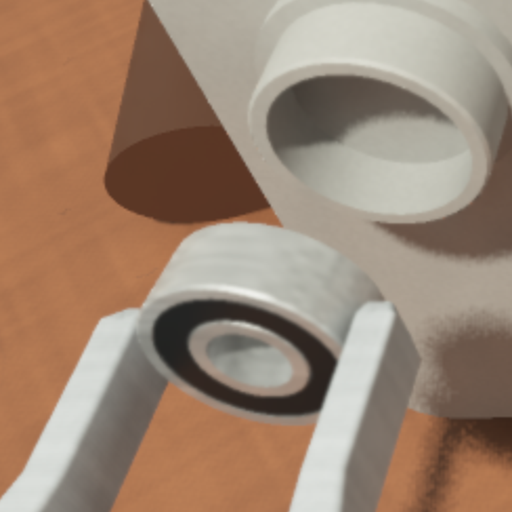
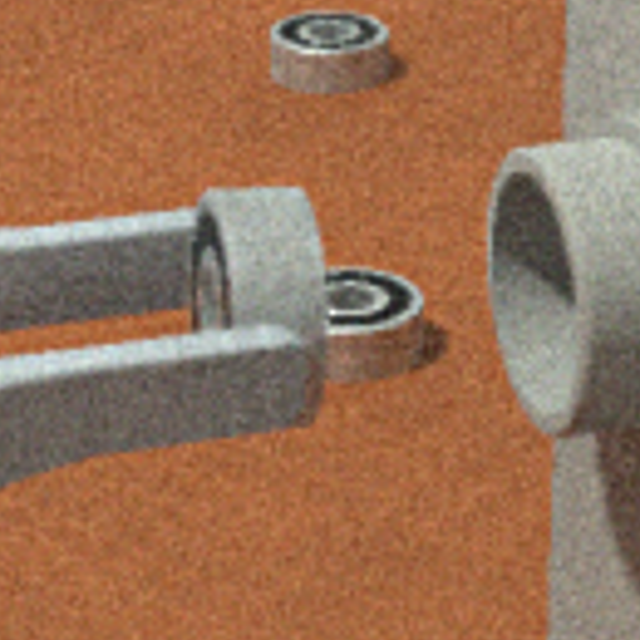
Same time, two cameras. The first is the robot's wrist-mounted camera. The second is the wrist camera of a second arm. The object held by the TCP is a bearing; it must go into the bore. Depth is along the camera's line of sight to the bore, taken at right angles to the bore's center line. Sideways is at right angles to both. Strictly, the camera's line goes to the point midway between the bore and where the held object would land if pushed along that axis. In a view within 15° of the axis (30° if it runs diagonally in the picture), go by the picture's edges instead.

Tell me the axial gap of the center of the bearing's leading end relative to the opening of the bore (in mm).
20 mm
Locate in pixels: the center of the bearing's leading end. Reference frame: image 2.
(300, 306)
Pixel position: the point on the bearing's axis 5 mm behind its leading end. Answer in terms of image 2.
(242, 309)
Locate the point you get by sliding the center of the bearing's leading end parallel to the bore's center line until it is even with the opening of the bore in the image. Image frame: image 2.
(520, 278)
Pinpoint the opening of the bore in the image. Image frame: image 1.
(370, 148)
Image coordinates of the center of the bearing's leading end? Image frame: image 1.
(282, 297)
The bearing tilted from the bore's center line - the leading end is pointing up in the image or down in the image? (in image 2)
Down
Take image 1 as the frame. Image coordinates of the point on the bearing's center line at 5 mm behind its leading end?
(261, 337)
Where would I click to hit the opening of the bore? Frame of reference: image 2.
(533, 293)
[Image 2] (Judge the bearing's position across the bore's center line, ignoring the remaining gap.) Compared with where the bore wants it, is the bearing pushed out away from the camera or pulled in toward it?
Pushed out
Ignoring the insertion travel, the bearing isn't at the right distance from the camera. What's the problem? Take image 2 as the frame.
It's too far from the camera.
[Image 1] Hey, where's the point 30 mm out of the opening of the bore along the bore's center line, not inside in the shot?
(280, 385)
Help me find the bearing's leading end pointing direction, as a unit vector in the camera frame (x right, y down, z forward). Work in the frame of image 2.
[0.97, -0.04, 0.22]
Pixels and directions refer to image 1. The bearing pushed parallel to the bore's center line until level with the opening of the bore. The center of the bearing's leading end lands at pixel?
(342, 148)
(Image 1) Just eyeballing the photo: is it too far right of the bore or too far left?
It's too far left.
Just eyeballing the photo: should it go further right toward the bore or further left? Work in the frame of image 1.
It should go further right.
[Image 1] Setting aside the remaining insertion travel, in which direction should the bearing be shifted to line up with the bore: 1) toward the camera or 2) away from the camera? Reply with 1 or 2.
1
